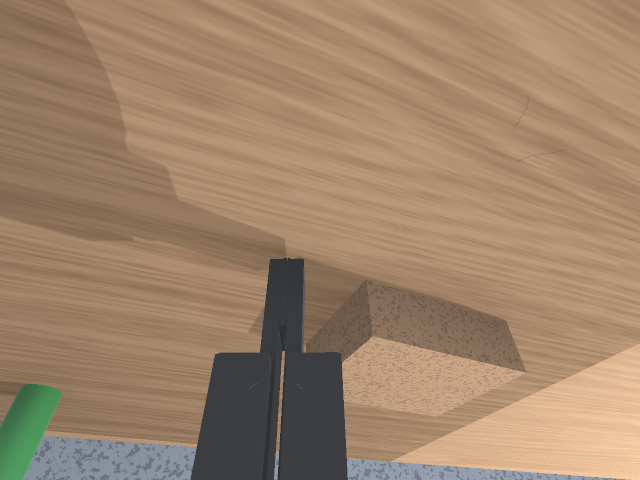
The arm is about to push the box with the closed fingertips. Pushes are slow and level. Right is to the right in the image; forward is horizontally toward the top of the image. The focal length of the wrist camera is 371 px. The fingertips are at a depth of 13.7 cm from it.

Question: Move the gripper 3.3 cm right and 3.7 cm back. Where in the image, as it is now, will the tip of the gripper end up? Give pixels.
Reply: (369, 324)

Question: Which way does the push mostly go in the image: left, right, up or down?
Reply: right

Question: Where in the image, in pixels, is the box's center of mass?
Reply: (406, 357)

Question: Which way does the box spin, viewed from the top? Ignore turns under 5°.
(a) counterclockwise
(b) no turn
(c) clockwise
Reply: b
